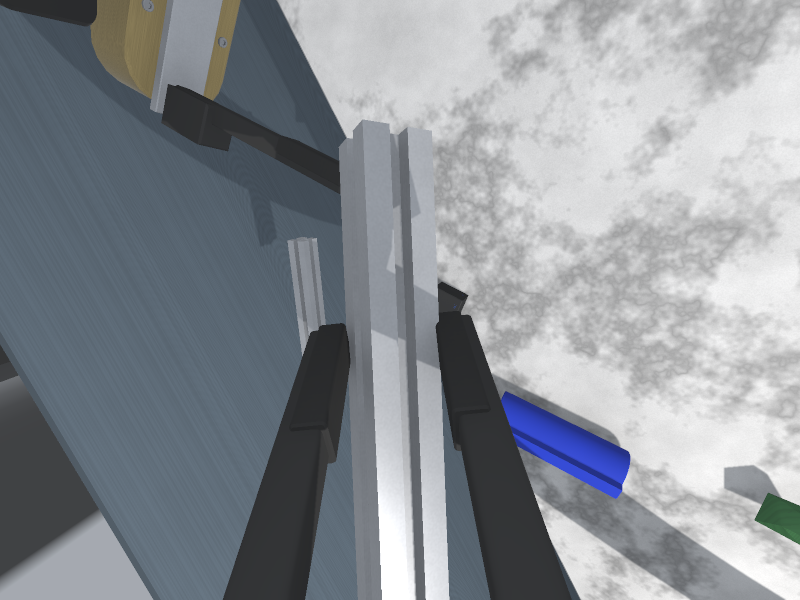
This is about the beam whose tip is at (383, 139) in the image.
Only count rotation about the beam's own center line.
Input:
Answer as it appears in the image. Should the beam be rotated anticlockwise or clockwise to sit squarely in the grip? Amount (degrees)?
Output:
28° anticlockwise
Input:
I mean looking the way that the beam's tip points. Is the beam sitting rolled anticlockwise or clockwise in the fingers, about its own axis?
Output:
Clockwise
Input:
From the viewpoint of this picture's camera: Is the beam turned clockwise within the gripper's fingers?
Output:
Yes
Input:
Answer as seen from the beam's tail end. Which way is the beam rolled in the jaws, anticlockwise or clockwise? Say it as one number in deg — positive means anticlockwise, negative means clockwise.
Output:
-28
